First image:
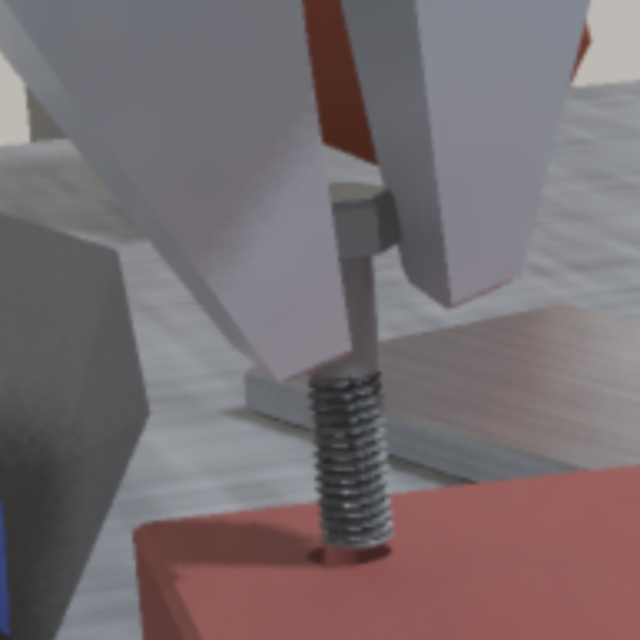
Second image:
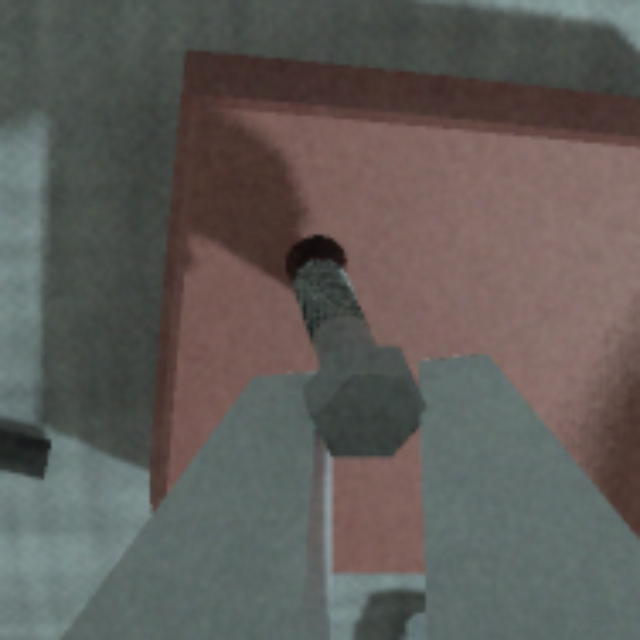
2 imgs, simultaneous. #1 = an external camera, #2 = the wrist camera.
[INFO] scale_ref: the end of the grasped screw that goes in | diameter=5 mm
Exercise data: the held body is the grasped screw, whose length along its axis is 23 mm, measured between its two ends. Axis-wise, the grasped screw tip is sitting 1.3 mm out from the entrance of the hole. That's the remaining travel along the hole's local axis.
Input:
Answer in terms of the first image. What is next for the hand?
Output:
Shift the grasped screw 0.6 mm left and 1.2 mm away from the camera. Then slide it straight in.
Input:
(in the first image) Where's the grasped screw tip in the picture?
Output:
(357, 539)
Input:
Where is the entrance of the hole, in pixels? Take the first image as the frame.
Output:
(349, 553)
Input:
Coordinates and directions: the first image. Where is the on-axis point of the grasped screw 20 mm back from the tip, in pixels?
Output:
(333, 241)
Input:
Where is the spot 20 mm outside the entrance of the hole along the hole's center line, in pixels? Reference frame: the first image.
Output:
(326, 257)
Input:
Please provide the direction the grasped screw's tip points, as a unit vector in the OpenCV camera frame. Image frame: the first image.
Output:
[0.04, 0.96, 0.29]
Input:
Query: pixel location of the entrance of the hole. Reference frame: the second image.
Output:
(316, 264)
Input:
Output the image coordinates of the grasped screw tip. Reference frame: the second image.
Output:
(320, 282)
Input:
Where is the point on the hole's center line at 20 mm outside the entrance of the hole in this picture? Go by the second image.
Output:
(357, 370)
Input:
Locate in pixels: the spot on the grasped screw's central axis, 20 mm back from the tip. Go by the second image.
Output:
(362, 394)
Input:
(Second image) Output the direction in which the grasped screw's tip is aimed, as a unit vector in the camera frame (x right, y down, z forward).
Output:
[-0.18, -0.32, 0.93]
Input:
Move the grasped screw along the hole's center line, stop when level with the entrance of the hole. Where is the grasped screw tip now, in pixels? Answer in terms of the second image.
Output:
(318, 276)
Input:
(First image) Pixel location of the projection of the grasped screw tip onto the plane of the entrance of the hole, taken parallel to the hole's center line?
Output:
(358, 557)
